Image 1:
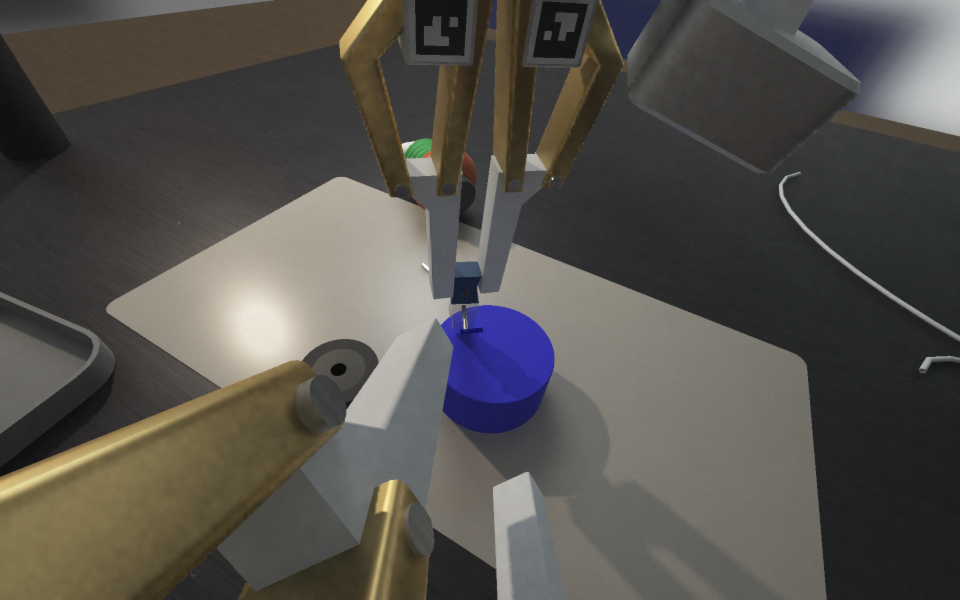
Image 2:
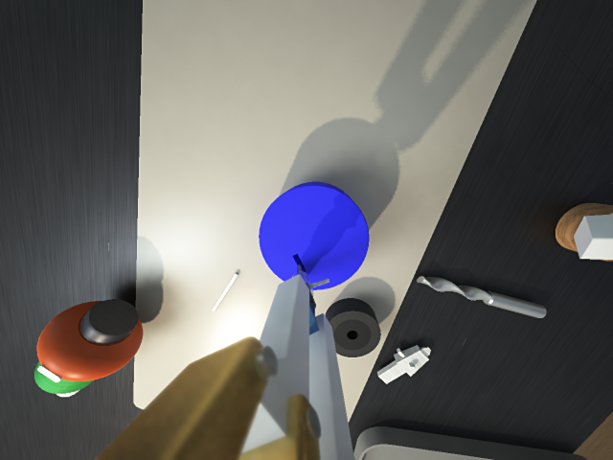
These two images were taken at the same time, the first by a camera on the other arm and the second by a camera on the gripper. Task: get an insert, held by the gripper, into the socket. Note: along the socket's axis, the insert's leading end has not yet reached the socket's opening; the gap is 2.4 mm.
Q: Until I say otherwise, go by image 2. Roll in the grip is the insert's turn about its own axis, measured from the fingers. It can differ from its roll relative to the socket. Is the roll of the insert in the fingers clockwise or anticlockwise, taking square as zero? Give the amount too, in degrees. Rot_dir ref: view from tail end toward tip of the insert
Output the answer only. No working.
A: clockwise, 9°
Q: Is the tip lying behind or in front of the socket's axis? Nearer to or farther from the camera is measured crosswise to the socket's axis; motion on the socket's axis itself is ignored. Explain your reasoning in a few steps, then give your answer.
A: Image 2: tip at [301, 272], socket at [299, 263]
Image 1: tip at [462, 327], socket at [471, 330]
Let g be the gap along the axis, d the offset away from image 2's camera, and s the offset to the right in image 2
s ≈ 2.4 mm
In image 2 it looks 4.9 mm out along the axis: 0.41 g + 0.91 d - 0.02 s = 4.9
In image 1 it looks 1.1 mm out along the axis: 0.65 g + 0.29 d - 0.7 s = 1.1
Solving: g = 2.3 mm, d = 4.4 mm
Answer: behind
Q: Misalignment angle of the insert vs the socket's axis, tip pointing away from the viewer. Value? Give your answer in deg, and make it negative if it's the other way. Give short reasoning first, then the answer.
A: Tip at [301, 272]
10 mm back along its center line: [302, 280]
If it were straight, that would be at [299, 281]
The difference has a component of 0.5 px toward the viewer
At about 1.66 px/mm, that's 0.5 / 1.66 = 0.3 mm
Its tail end leans asin(0.3 / 10) = 2° that way, so its tip points away from the viewer
Answer: 2
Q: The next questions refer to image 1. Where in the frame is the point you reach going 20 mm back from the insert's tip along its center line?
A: [463, 304]
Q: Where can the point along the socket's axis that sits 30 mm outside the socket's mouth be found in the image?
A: [476, 290]
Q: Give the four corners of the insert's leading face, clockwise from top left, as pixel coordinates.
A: [452, 326], [472, 325], [472, 328], [452, 329]
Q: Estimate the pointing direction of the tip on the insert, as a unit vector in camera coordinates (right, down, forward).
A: [-0.07, 0.62, 0.78]
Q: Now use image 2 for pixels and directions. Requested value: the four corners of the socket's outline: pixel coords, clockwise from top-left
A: [292, 255], [297, 253], [306, 271], [301, 273]
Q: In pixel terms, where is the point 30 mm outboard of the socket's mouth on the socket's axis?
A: [292, 289]
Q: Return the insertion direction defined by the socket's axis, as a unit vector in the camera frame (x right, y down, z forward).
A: [0.06, -0.29, 0.95]
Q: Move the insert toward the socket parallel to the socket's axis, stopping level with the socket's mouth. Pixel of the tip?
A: [301, 271]
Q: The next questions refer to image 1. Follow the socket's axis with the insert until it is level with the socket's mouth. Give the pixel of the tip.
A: [462, 330]
